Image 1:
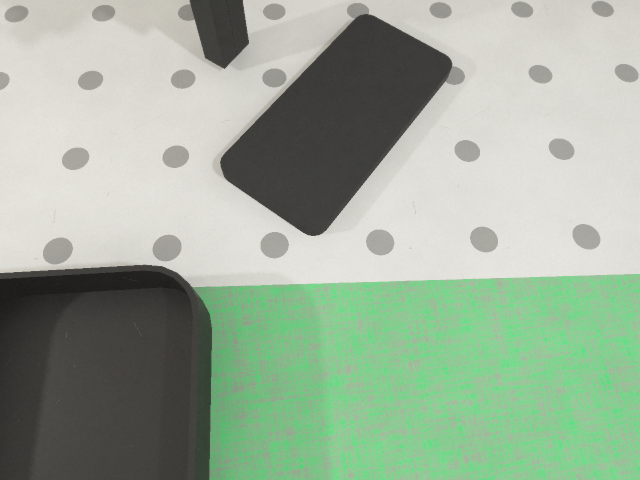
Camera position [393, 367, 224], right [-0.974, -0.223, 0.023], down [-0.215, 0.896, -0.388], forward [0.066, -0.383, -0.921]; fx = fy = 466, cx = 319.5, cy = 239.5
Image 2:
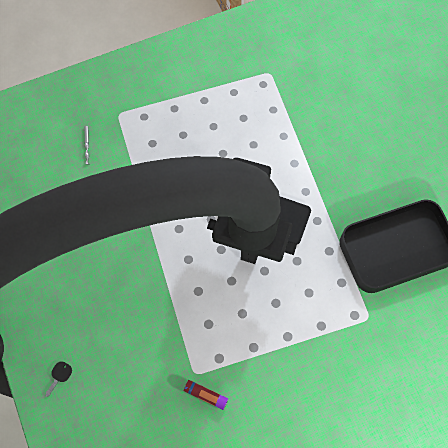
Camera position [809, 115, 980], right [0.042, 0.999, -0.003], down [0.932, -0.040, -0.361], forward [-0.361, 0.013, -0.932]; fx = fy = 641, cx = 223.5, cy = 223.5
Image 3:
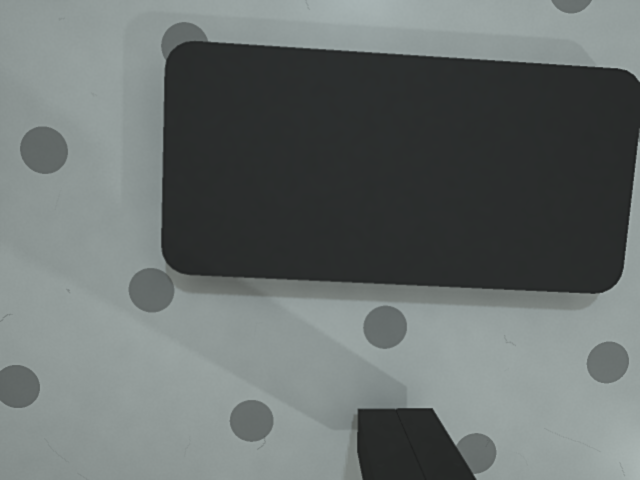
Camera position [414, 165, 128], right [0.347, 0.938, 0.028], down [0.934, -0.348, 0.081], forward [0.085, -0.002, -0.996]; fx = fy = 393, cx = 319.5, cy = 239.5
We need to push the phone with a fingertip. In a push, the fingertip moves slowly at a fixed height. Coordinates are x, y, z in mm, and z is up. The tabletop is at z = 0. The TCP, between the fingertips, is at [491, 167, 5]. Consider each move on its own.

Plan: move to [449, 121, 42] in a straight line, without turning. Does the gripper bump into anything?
No.

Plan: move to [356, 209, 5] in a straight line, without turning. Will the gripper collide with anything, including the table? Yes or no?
Yes

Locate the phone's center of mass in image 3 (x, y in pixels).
[399, 173]

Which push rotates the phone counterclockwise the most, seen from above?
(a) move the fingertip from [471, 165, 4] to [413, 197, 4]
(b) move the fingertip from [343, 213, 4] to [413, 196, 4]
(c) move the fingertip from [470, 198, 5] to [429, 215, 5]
(c)

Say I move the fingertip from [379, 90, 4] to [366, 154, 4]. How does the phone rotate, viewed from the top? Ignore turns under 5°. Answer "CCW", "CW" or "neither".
CW

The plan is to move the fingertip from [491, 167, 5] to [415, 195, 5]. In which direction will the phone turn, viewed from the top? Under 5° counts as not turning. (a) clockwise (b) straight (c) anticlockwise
b
